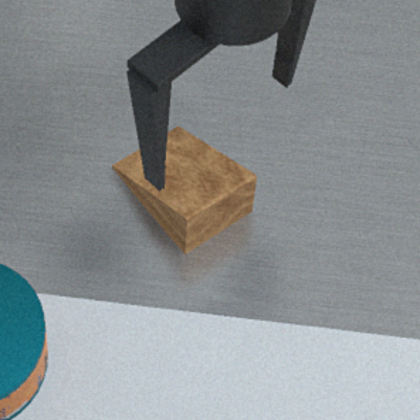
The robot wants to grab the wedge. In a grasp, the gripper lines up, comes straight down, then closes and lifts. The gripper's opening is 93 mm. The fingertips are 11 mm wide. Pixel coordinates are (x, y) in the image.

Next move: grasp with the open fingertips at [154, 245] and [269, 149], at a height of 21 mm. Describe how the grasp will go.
It's held firmly, and lifts cleanly.
